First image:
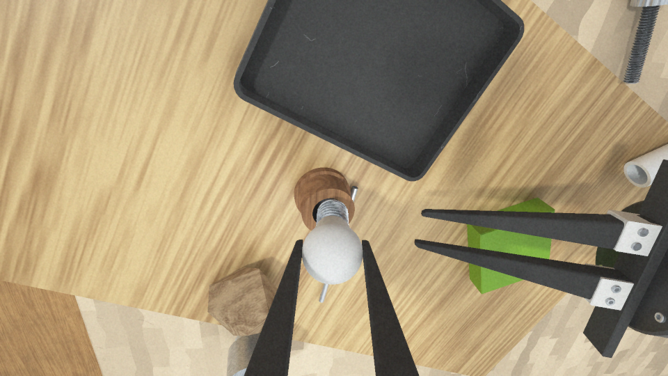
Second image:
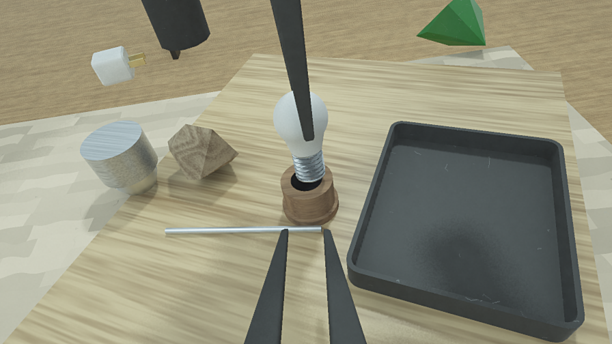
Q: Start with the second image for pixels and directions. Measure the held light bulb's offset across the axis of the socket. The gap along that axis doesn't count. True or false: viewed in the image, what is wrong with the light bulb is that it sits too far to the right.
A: True

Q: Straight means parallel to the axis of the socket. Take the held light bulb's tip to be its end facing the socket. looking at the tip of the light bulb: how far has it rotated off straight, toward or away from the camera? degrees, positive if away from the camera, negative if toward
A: -11°

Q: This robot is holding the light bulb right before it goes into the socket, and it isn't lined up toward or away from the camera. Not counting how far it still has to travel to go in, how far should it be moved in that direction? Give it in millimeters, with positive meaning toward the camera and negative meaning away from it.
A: -1 mm

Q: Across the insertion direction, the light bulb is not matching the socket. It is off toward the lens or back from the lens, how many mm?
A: Toward the lens, 1 mm.
